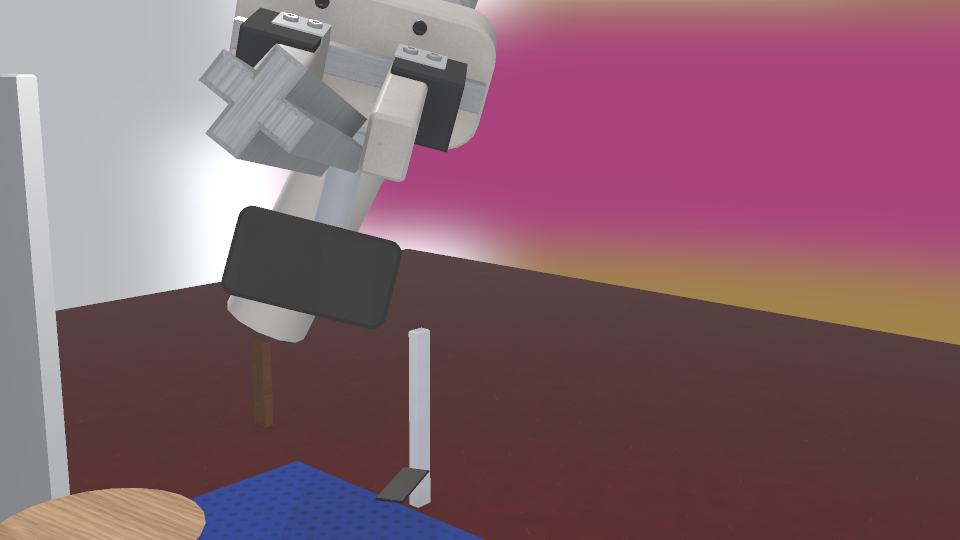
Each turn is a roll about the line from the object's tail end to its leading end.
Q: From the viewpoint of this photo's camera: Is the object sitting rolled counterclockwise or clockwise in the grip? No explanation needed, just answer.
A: clockwise

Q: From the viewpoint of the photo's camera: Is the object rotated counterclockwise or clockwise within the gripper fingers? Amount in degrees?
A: 25° clockwise
